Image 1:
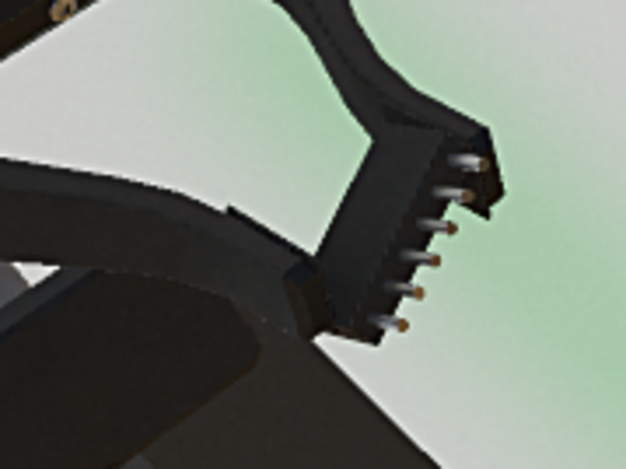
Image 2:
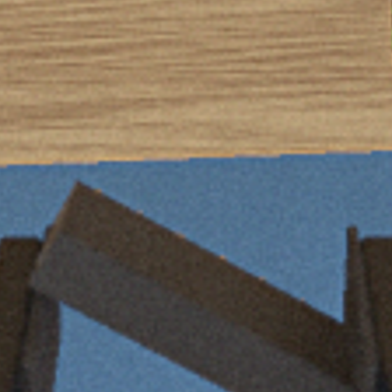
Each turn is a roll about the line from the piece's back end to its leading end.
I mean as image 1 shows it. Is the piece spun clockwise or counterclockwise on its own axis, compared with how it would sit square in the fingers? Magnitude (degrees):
Counterclockwise, 29.2°

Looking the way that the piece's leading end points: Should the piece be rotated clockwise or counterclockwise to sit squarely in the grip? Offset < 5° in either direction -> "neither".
Counterclockwise

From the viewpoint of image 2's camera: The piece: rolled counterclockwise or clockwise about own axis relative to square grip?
Clockwise
